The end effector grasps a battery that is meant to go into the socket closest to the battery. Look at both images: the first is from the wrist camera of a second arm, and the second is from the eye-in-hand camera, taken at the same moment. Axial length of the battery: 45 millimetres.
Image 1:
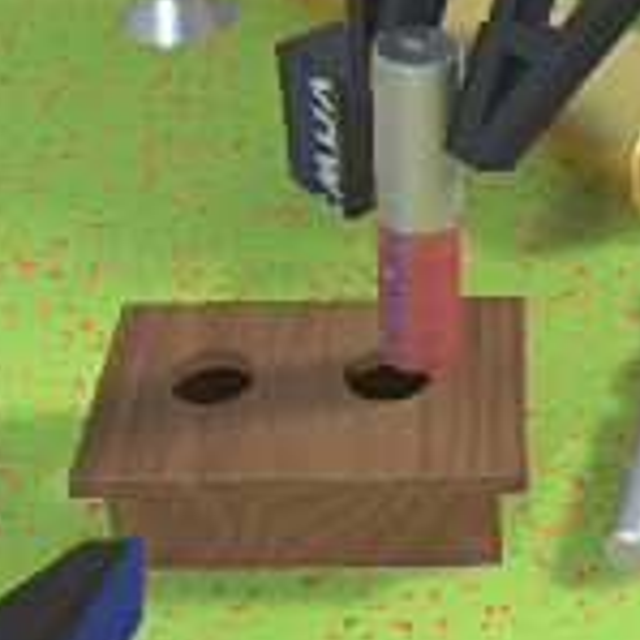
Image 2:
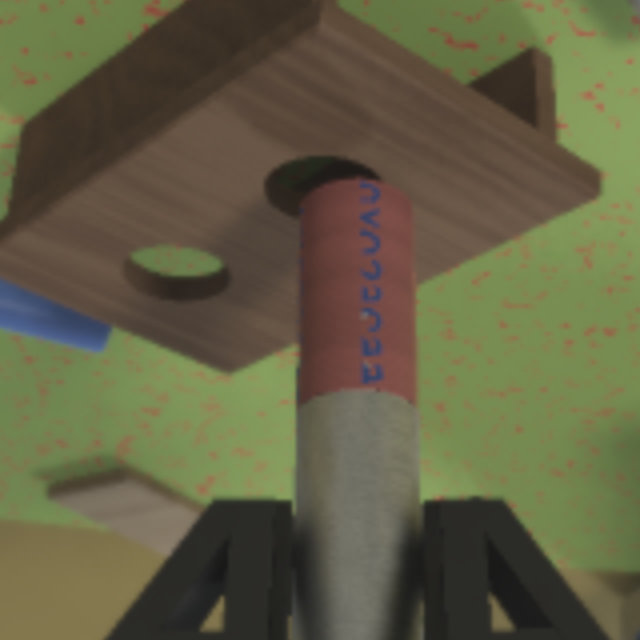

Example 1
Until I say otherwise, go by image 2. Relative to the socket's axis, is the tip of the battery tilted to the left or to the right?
left
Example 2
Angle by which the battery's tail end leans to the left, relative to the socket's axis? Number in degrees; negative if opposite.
-2
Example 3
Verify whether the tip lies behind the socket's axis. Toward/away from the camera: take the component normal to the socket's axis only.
no
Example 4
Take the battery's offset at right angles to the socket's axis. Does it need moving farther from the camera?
Yes.
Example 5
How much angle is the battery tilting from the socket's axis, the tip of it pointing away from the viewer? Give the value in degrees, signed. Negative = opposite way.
2
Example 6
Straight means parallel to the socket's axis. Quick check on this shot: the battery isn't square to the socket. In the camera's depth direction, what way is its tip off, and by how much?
Away from the camera, 2°
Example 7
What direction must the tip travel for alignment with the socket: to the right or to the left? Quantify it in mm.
3.0 mm left
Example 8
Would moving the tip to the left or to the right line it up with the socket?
left
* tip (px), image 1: (419, 349)
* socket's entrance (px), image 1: (387, 373)
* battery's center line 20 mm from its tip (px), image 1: (418, 221)
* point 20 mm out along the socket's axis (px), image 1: (377, 248)
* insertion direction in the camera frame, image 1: [0.03, 0.79, 0.61]
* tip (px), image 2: (356, 208)
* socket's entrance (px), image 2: (324, 190)
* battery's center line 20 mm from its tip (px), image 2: (357, 400)
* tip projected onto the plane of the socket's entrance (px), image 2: (357, 172)
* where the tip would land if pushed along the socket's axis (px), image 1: (421, 373)
